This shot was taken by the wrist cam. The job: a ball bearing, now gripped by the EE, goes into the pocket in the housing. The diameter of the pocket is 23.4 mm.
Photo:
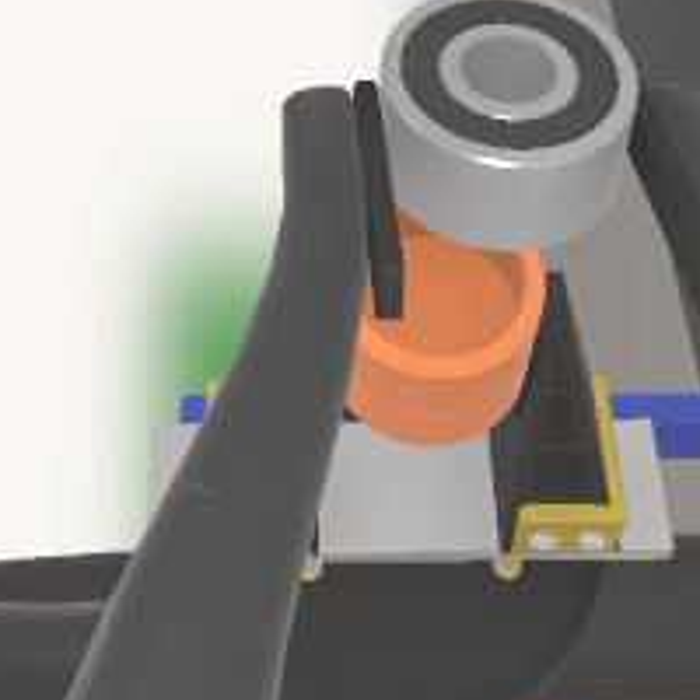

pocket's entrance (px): (436, 273)
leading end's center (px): (496, 154)
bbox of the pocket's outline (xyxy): [348, 196, 526, 357]
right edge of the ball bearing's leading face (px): (619, 175)
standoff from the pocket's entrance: 56 mm
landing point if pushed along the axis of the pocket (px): (451, 392)
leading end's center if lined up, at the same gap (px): (474, 17)
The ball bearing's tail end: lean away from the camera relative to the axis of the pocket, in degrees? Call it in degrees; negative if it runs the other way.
10
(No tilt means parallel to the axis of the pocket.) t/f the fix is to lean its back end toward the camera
true
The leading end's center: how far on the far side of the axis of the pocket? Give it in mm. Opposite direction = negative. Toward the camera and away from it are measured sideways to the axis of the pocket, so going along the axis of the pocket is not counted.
-16
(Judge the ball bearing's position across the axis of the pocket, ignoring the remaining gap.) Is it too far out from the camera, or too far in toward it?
Too far in toward the camera, 16 mm.
